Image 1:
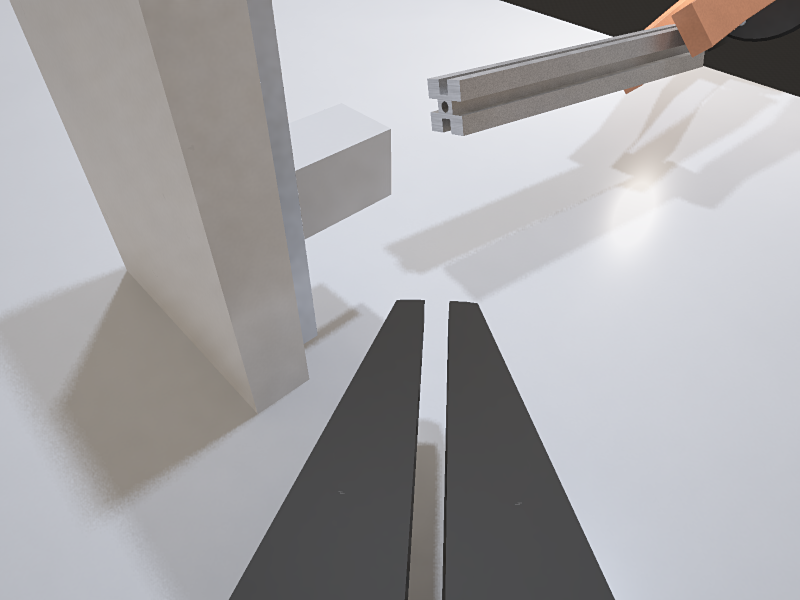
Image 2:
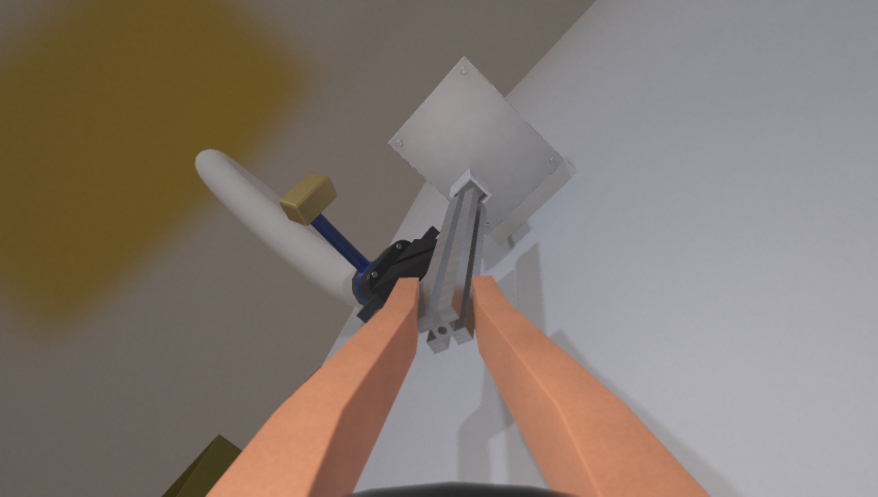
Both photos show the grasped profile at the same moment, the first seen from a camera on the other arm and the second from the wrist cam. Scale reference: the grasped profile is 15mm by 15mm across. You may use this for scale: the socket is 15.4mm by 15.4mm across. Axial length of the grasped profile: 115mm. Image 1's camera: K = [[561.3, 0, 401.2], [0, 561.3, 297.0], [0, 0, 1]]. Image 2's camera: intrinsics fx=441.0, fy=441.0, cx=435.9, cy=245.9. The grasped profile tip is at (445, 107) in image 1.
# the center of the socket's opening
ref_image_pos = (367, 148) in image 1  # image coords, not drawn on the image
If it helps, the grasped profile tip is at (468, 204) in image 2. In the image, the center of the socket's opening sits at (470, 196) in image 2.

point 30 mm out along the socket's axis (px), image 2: (471, 207)
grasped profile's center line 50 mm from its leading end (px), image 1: (566, 76)
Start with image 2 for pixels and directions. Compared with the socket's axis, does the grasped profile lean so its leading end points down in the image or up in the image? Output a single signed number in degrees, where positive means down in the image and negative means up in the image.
-8.6
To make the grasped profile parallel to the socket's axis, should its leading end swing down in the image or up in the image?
down
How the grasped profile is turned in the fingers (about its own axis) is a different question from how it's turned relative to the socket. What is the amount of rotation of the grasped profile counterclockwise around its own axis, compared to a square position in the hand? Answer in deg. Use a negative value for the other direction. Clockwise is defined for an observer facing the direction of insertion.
+28.7
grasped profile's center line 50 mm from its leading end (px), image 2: (460, 243)
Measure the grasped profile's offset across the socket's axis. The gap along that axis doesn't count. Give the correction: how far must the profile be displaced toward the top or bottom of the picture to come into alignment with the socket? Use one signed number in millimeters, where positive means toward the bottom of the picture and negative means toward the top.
+1.5 mm
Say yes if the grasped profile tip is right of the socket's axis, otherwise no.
no
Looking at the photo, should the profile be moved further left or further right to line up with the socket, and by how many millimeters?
Further right, 1.6 mm
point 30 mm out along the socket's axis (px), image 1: (445, 113)
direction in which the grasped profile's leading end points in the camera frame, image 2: [0.14, -0.44, 0.88]
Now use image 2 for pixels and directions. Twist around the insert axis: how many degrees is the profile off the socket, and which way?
17.3°, clockwise
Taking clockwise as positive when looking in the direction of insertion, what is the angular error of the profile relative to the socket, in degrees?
17.3°
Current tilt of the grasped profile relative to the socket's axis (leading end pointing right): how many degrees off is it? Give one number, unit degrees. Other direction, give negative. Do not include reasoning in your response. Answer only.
+4.6
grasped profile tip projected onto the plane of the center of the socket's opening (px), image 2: (468, 194)
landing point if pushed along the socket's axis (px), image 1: (367, 141)
